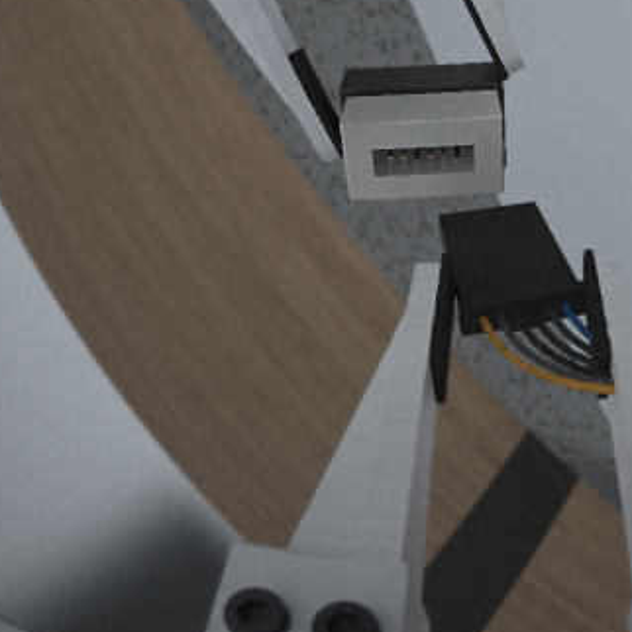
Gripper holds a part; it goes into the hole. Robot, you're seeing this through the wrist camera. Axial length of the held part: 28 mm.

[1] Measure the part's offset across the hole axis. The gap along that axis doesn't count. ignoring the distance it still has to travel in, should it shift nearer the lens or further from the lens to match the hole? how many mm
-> nearer the lens, 10.2 mm

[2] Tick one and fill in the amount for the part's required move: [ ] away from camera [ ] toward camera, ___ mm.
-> Toward camera, 10.2 mm

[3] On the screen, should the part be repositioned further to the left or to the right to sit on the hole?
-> It should be repositioned further to the left.

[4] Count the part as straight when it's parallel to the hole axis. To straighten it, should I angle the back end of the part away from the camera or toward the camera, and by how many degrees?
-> Away from the camera, 2.0 degrees

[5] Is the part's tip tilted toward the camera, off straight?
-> No.

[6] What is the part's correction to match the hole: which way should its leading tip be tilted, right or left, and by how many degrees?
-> Right, 7.2 degrees
